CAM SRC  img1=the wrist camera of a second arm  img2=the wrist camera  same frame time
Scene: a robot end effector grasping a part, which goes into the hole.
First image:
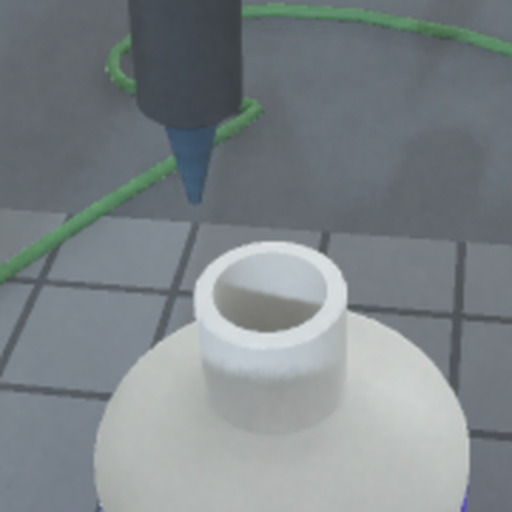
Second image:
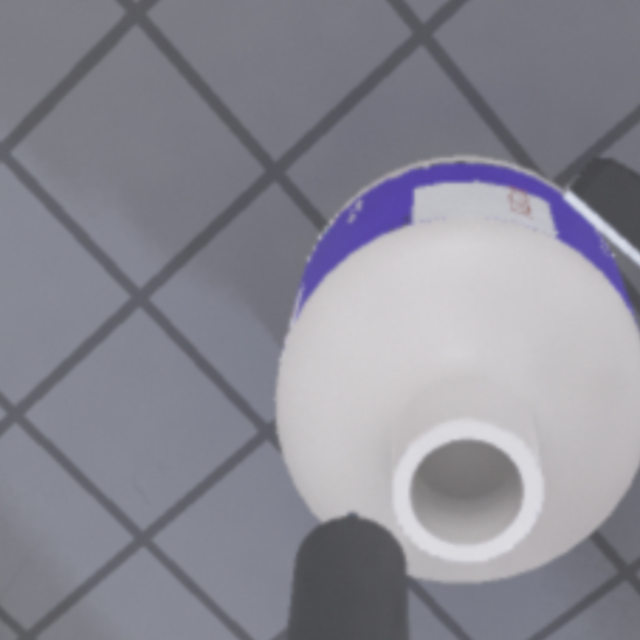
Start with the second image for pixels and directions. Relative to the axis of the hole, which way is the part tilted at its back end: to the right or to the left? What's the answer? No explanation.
Right

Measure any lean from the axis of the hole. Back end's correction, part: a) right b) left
b

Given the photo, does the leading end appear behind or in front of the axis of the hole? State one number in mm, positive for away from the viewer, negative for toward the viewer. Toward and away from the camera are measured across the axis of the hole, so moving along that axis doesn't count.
1

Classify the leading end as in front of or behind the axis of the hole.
Behind

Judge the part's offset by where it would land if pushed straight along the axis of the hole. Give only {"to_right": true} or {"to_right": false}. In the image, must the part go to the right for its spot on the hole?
{"to_right": true}

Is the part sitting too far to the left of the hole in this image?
Yes

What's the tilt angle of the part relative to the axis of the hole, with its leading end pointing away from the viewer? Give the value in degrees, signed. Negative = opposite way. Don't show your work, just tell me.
3

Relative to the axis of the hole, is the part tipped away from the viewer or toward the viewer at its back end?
Toward

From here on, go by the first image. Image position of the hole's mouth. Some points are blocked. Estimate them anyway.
(269, 290)

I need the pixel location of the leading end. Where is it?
(195, 201)

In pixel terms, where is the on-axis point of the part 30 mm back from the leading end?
(186, 32)

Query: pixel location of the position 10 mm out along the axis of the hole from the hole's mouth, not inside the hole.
(266, 240)

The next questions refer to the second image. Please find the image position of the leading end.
(352, 517)

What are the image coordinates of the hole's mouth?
(466, 493)

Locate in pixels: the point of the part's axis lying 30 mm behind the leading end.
(349, 601)

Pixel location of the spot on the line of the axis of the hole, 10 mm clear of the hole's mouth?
(467, 520)

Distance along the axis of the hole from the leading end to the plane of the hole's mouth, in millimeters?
8 mm

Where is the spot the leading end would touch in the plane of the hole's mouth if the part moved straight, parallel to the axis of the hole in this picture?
(354, 496)

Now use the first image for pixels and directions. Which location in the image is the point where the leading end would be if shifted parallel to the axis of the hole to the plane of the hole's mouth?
(199, 238)
